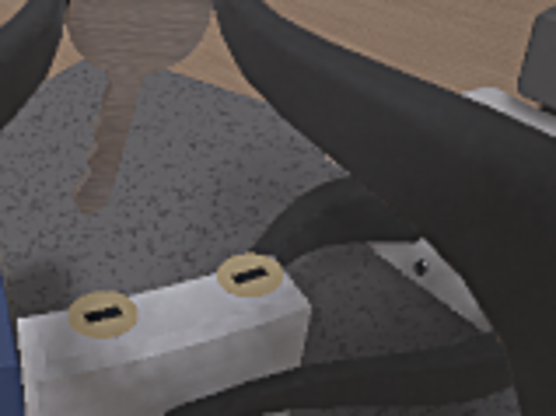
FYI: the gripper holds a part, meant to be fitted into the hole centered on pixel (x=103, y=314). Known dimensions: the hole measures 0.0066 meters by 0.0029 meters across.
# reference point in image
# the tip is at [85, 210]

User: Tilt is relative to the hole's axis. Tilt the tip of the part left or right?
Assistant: Right
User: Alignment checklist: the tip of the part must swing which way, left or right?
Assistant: right
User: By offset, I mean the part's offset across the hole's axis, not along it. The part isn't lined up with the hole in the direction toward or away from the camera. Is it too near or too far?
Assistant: Too far
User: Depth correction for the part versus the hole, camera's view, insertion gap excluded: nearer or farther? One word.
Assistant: nearer
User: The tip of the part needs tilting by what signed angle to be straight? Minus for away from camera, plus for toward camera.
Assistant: -4°
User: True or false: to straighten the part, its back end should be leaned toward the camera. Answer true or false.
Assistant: true
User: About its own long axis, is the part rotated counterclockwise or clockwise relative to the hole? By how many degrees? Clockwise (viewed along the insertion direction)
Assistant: Unclear from this view: probably between 20° clockwise and 13° counterclockwise. I'd look again from closer, or from another side.
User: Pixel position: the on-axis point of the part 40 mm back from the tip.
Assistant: [138, 10]
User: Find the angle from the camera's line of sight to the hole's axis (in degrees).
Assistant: 43°
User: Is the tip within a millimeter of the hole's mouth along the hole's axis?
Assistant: no
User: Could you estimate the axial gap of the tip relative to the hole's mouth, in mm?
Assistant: 17.3 mm
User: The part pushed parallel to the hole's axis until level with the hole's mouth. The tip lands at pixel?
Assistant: [87, 277]
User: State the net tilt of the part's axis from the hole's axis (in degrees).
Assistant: 14°
